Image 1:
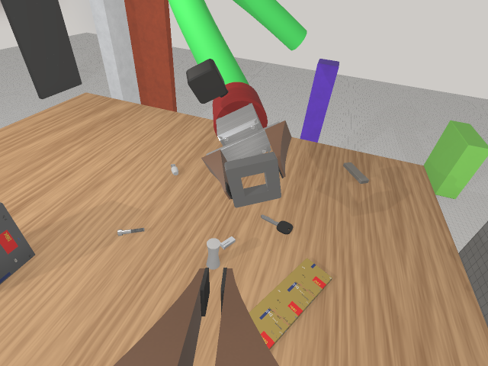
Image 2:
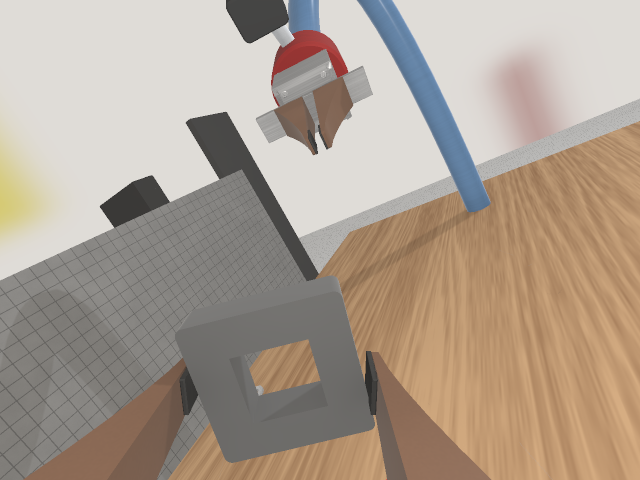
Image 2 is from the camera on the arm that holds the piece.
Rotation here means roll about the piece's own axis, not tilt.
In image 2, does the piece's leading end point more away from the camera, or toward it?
Away

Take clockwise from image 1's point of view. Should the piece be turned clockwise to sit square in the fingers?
No

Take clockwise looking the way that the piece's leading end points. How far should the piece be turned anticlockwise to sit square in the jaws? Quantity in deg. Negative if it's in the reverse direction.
-14
